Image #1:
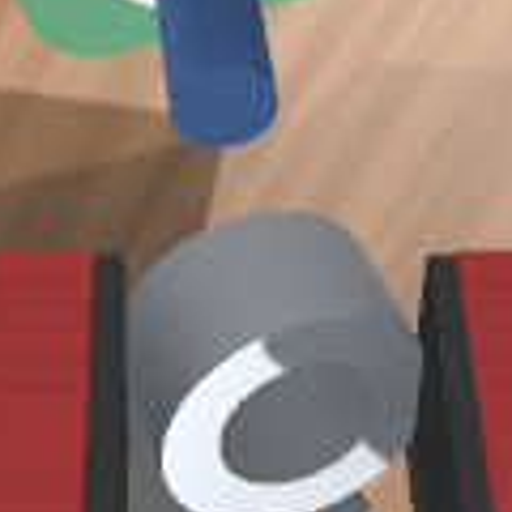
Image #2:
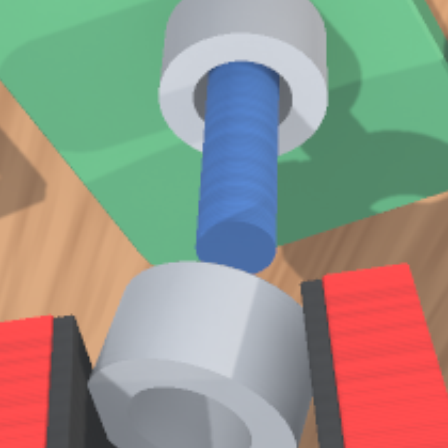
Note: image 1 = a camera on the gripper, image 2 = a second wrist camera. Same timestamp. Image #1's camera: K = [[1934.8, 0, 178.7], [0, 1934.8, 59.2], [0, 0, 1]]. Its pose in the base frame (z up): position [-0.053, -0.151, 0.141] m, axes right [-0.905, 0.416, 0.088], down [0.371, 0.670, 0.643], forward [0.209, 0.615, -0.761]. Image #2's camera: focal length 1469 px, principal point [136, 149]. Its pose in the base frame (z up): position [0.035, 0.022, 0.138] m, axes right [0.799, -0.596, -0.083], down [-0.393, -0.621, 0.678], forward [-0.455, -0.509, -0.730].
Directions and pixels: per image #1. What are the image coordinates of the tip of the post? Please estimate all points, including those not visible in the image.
[224, 107]
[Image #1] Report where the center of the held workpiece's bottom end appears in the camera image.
[243, 311]
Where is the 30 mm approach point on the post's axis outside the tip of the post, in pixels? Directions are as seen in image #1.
[277, 441]
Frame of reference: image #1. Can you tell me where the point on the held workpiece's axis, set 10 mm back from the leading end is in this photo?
[296, 419]
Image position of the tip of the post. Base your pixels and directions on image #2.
[235, 249]
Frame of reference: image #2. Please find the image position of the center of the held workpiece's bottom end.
[221, 327]
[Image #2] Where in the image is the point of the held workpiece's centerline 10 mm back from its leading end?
[190, 421]
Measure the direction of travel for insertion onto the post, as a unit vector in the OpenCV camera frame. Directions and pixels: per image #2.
[0.08, -0.68, 0.73]
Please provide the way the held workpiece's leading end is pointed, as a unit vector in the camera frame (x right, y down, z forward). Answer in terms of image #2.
[0.30, -0.71, 0.64]
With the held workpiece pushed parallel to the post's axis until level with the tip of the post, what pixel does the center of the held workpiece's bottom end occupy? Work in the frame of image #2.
[228, 209]
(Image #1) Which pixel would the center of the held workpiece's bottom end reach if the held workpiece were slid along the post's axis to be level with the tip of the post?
[220, 163]
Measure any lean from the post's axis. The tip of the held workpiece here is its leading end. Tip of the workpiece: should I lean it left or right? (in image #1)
Right.
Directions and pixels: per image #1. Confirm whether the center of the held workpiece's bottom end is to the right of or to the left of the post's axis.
Left
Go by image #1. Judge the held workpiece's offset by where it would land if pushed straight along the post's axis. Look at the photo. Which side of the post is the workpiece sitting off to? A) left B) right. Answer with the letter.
A
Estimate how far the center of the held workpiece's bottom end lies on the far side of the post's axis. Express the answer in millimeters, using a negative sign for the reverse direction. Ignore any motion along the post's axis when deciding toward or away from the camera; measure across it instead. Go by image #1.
5.4
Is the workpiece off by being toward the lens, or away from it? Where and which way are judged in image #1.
Away from the lens, 5.4 mm.
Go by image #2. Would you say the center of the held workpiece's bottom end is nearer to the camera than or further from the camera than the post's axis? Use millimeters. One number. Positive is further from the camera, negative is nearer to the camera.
-5.4
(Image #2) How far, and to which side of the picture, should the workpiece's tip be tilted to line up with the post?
13° to the left
